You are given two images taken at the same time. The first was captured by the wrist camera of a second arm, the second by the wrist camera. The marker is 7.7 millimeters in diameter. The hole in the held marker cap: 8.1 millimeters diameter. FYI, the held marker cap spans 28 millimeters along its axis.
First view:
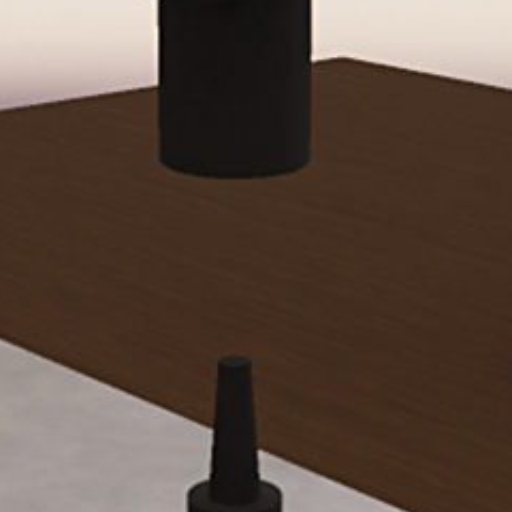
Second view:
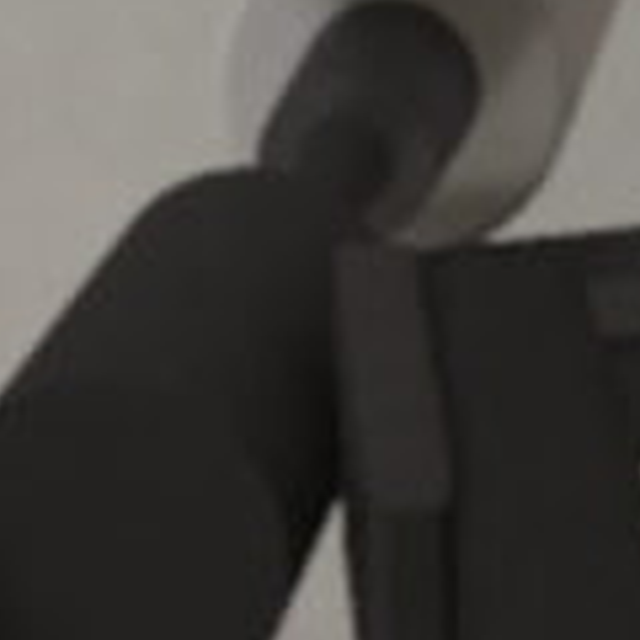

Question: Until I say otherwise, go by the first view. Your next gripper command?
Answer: It's lined up and straight, so push it straight on.
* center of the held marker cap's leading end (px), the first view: (234, 162)
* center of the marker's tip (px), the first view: (234, 361)
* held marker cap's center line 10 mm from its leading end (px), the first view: (234, 15)
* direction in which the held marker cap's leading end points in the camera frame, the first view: [0.00, 0.96, 0.29]
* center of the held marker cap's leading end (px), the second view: (252, 316)
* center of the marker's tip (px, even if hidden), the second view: (309, 221)
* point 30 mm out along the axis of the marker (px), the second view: (177, 441)
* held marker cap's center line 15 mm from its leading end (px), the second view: (180, 434)
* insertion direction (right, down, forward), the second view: [0.16, -0.09, 0.98]
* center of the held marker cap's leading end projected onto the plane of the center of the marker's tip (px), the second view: (308, 221)
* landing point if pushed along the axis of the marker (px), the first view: (234, 360)
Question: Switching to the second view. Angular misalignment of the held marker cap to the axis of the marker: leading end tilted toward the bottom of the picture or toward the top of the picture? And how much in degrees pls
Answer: down, 0.1°
